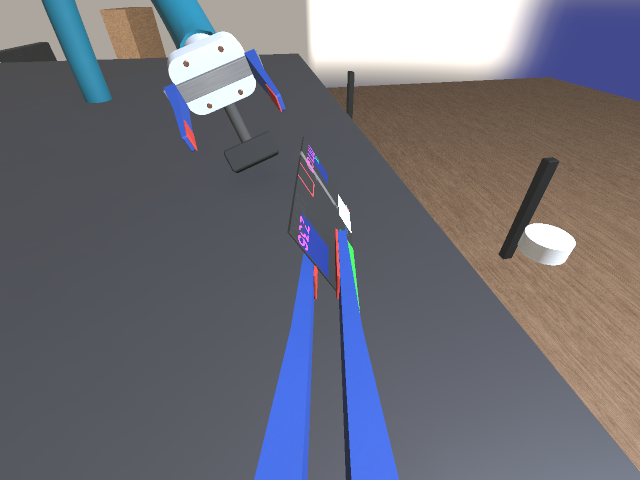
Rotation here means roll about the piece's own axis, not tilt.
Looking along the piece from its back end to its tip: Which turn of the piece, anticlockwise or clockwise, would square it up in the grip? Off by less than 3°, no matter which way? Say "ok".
clockwise
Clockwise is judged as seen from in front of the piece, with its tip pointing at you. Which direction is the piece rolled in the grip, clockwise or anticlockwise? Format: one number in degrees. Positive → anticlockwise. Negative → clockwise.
-30
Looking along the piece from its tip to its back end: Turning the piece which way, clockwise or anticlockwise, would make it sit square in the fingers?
anticlockwise
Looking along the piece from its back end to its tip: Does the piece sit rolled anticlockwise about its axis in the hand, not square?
yes
